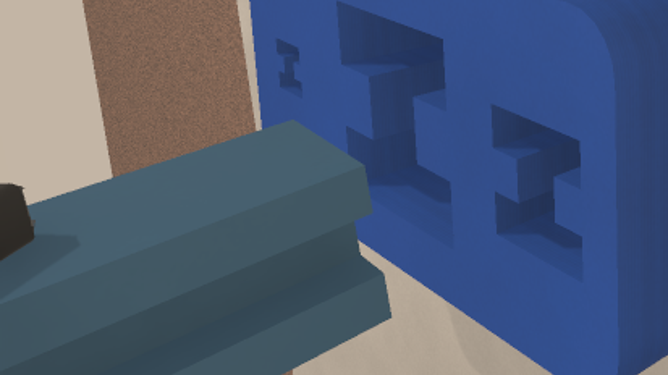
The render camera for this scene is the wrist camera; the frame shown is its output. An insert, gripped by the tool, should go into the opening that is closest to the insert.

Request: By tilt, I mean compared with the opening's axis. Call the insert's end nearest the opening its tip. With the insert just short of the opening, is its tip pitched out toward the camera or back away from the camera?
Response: Out toward the camera
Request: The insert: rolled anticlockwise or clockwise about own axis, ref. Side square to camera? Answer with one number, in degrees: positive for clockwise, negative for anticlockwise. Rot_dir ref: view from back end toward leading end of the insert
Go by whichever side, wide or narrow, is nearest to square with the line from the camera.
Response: 28
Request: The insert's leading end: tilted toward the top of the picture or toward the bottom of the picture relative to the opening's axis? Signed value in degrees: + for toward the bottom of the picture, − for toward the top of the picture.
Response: -4
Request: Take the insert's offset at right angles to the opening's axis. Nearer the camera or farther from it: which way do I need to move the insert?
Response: Nearer the camera.
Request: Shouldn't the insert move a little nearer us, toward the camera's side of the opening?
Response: Yes
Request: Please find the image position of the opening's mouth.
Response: x=535, y=190
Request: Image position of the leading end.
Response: x=341, y=215
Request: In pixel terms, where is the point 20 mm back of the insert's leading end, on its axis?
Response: x=171, y=285
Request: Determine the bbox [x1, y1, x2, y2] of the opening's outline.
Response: [492, 104, 582, 281]
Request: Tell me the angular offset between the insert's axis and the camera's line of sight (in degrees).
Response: 74
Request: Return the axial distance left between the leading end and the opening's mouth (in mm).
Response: 28.3
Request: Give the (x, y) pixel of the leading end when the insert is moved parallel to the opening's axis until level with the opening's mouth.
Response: x=518, y=153
